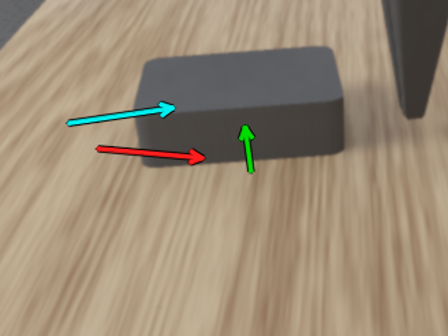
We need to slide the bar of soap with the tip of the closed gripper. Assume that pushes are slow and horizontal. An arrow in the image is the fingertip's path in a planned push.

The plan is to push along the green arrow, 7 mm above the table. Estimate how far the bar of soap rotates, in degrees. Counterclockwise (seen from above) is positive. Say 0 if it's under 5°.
0
